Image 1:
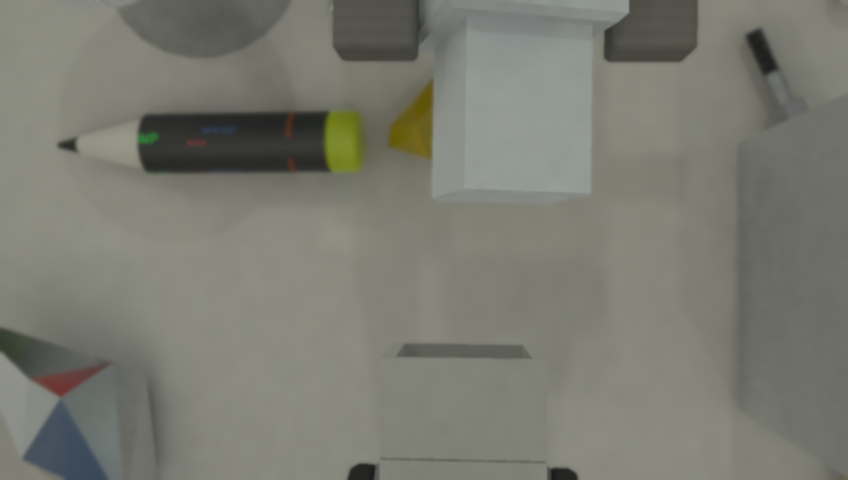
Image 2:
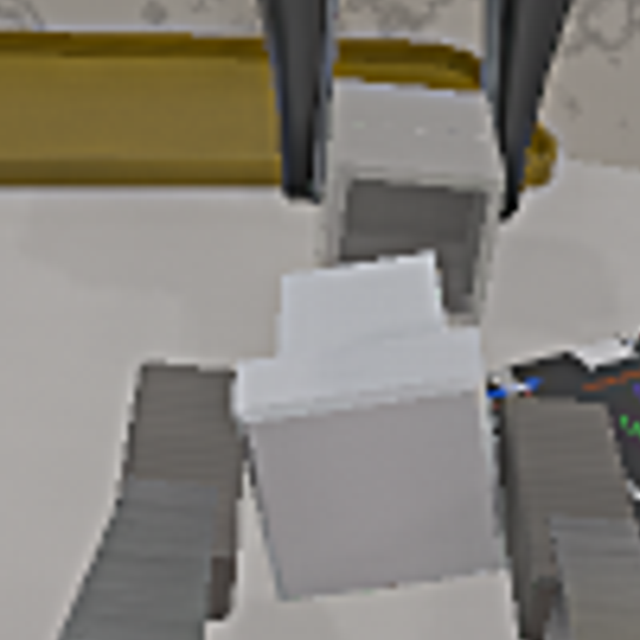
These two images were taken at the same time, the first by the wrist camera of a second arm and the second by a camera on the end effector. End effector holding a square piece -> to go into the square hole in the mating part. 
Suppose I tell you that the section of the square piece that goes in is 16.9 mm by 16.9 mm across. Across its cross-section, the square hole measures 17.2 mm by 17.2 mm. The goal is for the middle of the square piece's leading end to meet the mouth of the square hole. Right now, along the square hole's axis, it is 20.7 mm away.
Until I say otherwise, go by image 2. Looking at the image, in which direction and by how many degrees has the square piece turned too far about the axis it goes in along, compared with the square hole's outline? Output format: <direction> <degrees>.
counterclockwise 16
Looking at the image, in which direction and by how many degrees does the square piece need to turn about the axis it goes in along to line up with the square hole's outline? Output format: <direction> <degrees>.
clockwise 16
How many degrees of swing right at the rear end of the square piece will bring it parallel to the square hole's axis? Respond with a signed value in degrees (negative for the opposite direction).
0
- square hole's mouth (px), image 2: (410, 246)
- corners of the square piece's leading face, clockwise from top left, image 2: (281, 273), (433, 250), (454, 379), (308, 401)
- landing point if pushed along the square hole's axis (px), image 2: (364, 241)
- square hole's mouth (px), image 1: (463, 350)
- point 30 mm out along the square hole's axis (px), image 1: (465, 130)
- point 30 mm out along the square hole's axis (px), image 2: (424, 378)
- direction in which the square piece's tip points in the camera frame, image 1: [-0.02, 1.00, -0.02]
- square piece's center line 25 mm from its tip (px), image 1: (509, 16)
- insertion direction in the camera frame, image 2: [-0.01, -0.47, 0.88]
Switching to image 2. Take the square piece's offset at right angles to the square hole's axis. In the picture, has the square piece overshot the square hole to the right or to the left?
It has overshot to the left.
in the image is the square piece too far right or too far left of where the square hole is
too far left
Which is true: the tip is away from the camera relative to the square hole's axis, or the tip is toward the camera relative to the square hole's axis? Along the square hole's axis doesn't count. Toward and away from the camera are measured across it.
toward
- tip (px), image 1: (506, 198)
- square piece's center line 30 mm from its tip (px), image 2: (377, 484)
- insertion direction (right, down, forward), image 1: [-0.01, 1.00, -0.03]
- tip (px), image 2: (369, 327)
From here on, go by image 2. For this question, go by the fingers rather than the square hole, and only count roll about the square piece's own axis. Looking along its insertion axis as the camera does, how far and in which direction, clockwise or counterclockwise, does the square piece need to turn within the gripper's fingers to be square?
It needs to turn 16° clockwise in the fingers.
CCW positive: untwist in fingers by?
-16°
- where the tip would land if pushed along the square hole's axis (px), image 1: (505, 351)
